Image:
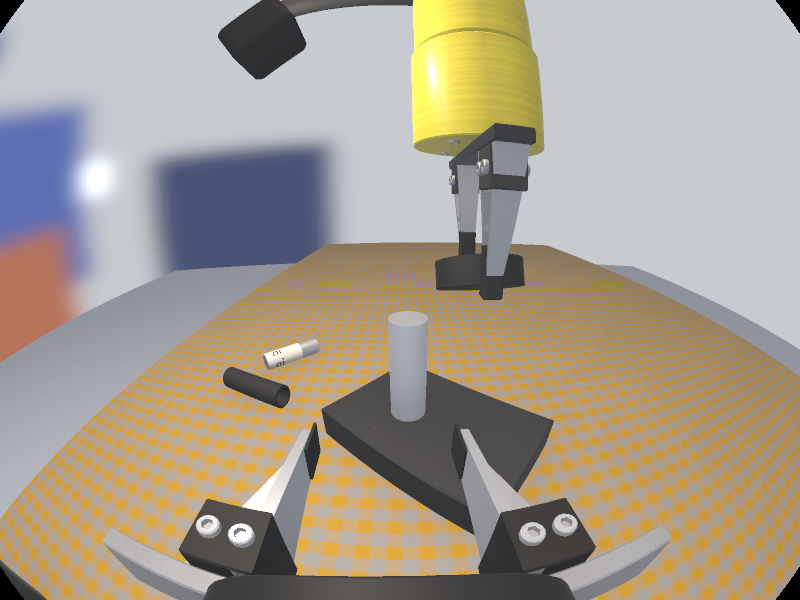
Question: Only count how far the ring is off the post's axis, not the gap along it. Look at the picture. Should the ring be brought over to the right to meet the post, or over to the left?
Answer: left
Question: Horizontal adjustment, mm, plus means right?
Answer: -35 mm
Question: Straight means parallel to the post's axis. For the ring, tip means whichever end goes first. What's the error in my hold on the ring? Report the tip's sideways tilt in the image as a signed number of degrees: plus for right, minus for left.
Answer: 5°
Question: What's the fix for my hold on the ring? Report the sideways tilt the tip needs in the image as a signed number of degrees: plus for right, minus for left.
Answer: -5°
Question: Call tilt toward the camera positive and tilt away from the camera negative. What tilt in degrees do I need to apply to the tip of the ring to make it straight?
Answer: -20°
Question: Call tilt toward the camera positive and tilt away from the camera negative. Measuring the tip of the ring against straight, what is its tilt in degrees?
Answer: +20°
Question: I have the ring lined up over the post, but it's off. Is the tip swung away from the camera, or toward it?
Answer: Toward the camera.
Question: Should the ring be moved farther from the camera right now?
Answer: No
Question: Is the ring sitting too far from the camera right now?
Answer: Yes
